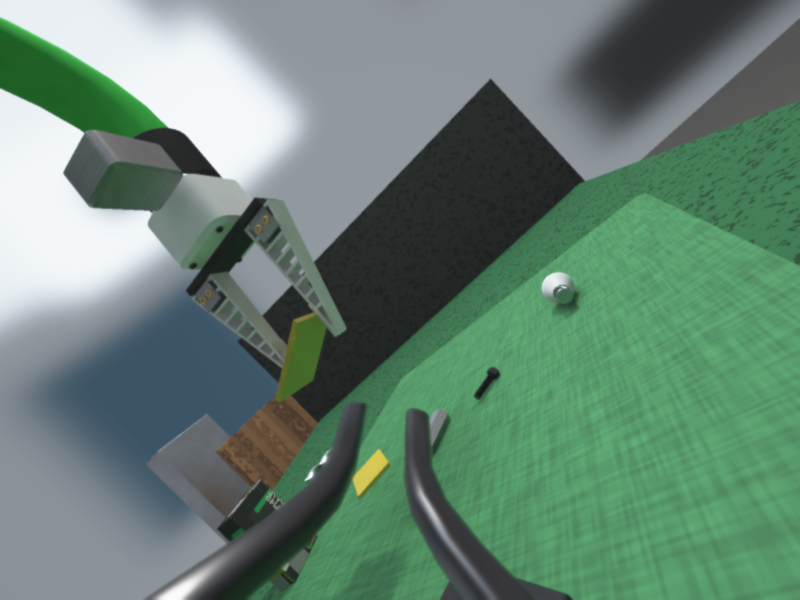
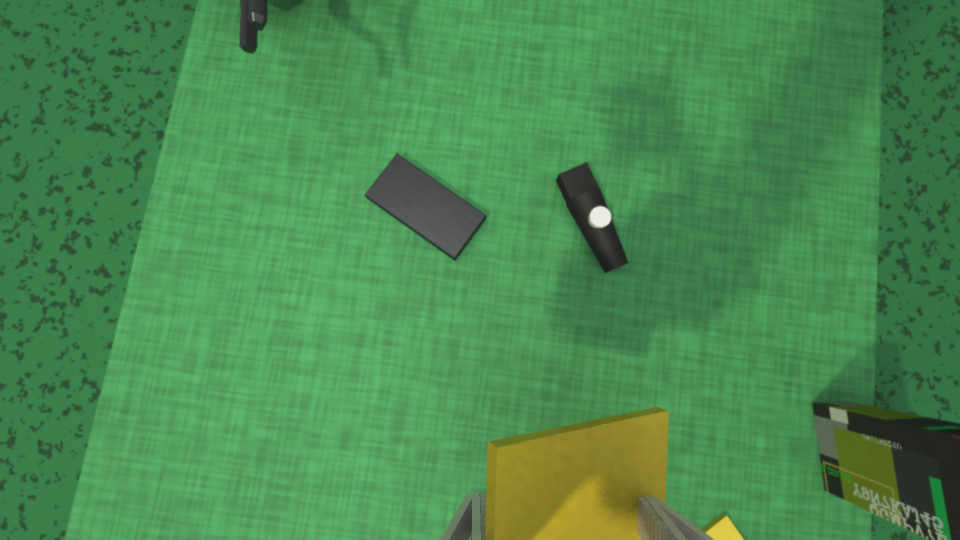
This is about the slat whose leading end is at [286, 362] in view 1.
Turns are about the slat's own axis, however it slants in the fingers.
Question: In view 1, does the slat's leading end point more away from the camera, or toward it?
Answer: Toward

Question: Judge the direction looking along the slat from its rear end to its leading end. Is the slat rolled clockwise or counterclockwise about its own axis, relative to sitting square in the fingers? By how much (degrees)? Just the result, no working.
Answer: Clockwise, 29°

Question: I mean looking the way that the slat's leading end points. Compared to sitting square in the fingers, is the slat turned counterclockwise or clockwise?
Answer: Clockwise
